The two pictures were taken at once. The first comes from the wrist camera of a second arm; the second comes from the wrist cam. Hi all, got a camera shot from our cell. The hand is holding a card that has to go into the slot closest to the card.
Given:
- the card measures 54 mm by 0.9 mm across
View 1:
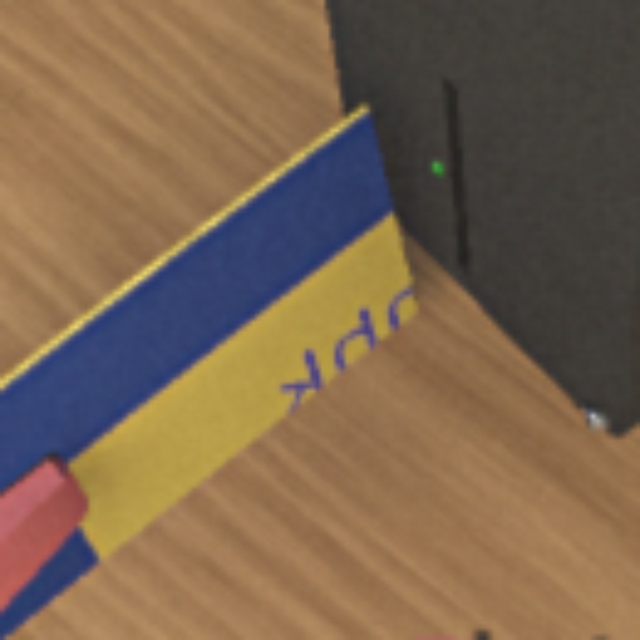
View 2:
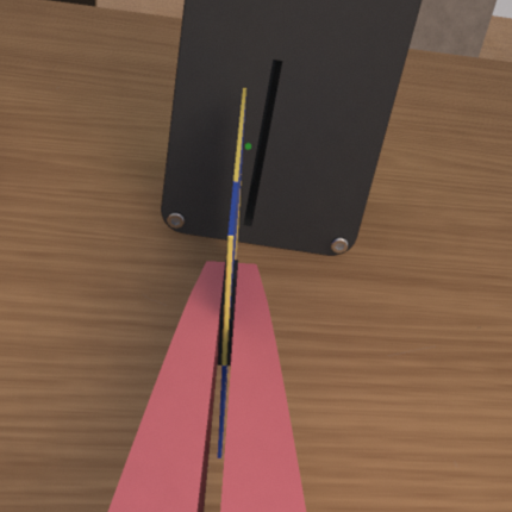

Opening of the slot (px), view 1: (458, 187)
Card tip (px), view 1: (394, 215)
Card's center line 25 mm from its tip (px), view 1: (261, 316)
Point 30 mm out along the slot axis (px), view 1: (296, 310)
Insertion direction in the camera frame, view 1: [0.75, -0.62, 0.25]
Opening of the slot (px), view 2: (261, 148)
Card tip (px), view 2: (239, 173)
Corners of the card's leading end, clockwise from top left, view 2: (242, 92), (246, 92), (237, 246), (234, 246)
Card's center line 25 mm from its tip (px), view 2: (236, 211)
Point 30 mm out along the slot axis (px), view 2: (261, 189)
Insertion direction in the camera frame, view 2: [0.04, -0.46, 0.88]
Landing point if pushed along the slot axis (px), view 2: (240, 163)
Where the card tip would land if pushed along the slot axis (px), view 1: (435, 183)
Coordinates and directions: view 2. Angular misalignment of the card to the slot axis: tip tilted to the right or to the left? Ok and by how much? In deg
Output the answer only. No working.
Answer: 0°
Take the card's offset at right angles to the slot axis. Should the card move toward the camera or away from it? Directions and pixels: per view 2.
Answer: toward
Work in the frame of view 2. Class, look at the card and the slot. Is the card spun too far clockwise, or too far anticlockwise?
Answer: anticlockwise
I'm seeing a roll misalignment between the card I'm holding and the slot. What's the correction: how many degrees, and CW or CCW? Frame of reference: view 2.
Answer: 6° CW
